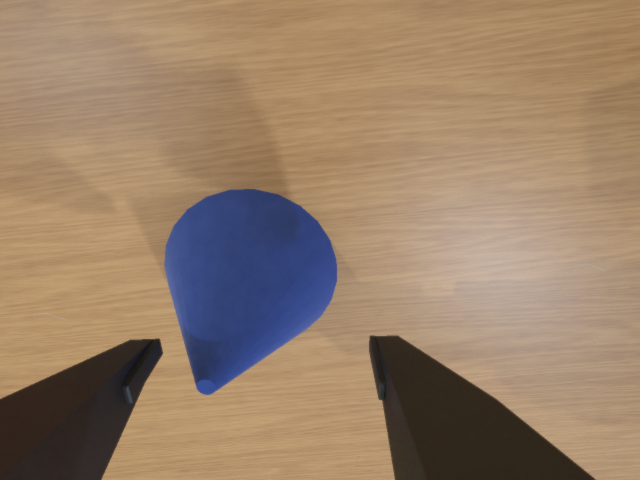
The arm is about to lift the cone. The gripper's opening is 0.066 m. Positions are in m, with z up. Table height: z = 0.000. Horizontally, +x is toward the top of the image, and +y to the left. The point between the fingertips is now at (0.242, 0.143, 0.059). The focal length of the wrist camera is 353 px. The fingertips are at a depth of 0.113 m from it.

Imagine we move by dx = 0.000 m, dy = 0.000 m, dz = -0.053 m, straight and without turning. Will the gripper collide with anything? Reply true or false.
true

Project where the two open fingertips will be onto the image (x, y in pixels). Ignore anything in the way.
(210, 270) and (353, 268)

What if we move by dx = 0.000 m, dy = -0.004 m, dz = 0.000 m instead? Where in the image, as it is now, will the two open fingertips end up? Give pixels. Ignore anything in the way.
(173, 344) and (380, 341)

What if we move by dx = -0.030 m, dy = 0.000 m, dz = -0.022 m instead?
(196, 371) and (358, 369)

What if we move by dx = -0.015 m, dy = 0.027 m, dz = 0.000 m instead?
(87, 381) and (284, 378)

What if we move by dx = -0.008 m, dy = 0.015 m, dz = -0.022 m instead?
(150, 326) and (321, 323)

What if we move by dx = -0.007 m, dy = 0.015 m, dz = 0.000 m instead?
(118, 363) and (320, 360)

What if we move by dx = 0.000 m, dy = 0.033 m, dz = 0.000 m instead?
(57, 345) and (264, 342)

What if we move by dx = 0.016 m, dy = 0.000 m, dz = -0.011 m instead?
(168, 284) and (367, 281)
